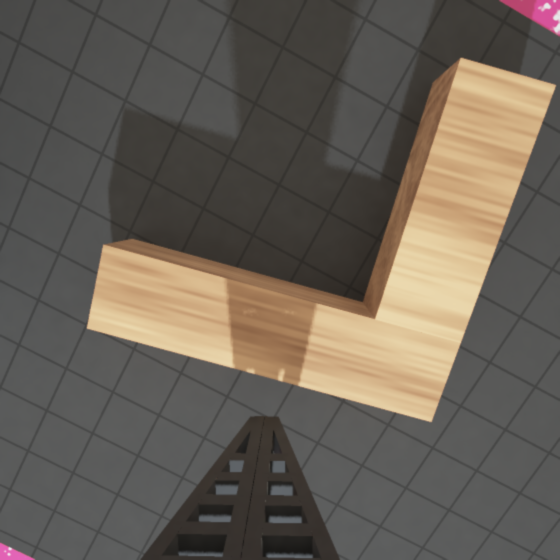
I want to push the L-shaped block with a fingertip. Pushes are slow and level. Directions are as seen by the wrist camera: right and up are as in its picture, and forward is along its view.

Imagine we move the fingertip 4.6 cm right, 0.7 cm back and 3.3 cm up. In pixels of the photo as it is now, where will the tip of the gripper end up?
(403, 330)

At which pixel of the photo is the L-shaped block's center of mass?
(340, 279)

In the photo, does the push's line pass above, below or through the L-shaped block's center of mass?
Below it

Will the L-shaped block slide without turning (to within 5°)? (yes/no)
no

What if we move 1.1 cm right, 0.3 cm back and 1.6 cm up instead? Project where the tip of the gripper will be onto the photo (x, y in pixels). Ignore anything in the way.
(296, 379)
